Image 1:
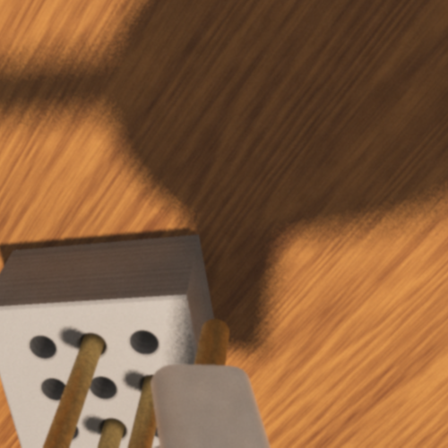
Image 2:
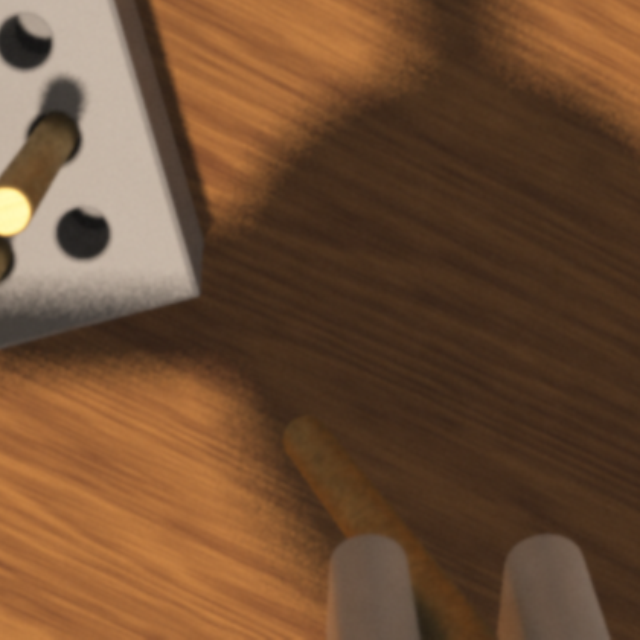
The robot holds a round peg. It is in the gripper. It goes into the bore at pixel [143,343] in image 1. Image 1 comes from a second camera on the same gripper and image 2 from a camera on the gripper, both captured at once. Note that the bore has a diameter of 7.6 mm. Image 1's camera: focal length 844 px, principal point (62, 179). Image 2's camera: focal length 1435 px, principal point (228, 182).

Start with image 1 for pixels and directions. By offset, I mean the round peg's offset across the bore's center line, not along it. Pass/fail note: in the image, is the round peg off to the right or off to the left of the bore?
Off to the right

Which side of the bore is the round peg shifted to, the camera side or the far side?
The camera side, 31 mm.

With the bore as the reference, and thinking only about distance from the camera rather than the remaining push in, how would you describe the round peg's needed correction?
Further from the camera

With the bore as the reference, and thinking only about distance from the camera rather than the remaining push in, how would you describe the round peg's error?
Closer to the camera than the target

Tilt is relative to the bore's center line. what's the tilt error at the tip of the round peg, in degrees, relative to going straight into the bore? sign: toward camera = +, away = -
-13°

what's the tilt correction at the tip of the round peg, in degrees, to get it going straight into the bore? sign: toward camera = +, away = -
+13°

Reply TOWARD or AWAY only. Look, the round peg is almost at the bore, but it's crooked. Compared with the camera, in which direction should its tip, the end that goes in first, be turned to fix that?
TOWARD
